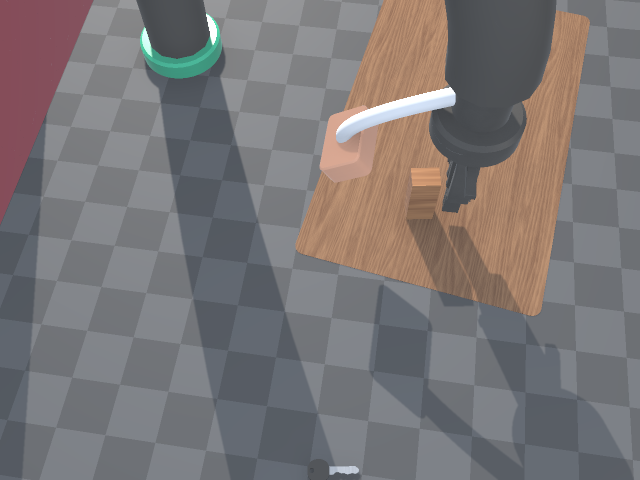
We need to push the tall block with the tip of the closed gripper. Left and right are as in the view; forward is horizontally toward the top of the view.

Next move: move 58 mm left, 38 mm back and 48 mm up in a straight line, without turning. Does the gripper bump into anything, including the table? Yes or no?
Yes
